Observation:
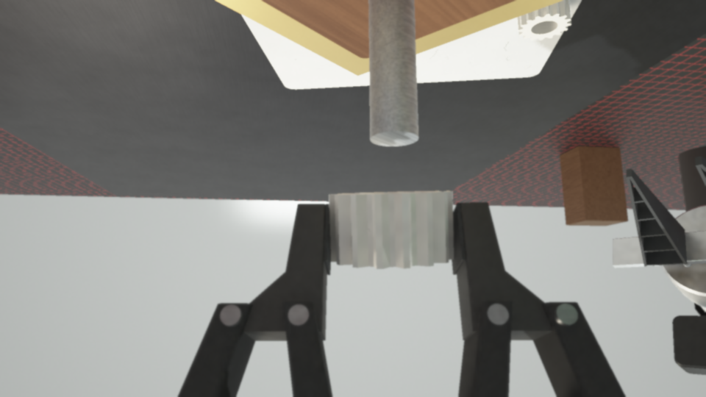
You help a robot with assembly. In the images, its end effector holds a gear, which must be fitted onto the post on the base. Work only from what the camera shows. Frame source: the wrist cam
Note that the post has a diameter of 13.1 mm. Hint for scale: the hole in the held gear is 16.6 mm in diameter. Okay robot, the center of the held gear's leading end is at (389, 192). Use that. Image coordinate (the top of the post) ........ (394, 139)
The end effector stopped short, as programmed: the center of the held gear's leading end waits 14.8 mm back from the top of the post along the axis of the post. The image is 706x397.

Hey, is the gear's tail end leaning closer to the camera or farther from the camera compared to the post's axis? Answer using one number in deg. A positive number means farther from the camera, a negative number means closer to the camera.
13
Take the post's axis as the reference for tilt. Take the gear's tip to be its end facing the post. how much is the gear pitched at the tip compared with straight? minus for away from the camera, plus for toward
+13°
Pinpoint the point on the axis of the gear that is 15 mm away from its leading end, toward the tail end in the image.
(391, 248)
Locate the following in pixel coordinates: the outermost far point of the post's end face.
(394, 146)
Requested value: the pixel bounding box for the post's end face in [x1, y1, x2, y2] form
[370, 131, 418, 146]
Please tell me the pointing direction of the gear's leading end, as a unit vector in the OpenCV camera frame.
[-0.03, -1.00, -0.03]
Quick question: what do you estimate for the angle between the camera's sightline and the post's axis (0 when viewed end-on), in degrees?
72°
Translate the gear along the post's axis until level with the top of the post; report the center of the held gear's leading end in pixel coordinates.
(388, 139)
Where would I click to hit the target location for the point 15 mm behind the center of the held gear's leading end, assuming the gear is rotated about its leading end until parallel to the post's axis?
(391, 249)
